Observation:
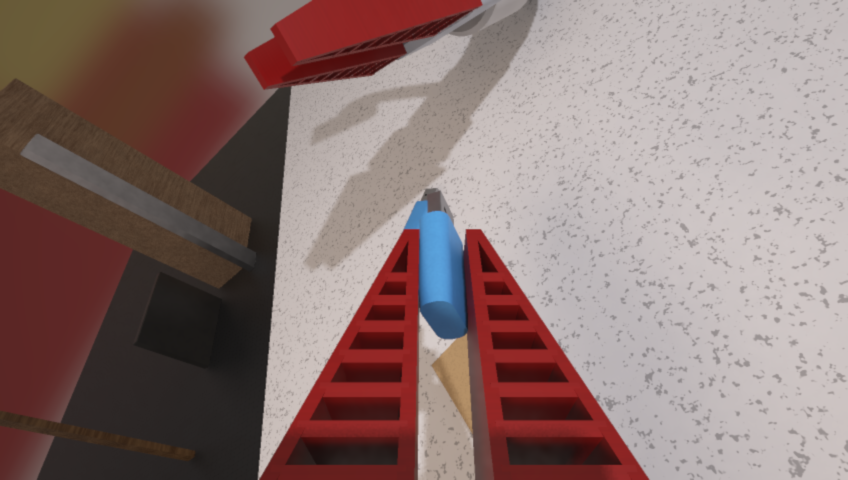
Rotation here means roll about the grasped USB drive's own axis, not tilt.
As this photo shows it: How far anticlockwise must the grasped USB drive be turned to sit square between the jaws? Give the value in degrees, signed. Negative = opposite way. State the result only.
-22

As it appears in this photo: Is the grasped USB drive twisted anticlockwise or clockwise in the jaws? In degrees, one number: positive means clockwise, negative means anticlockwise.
-22

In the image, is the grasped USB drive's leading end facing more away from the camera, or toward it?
away
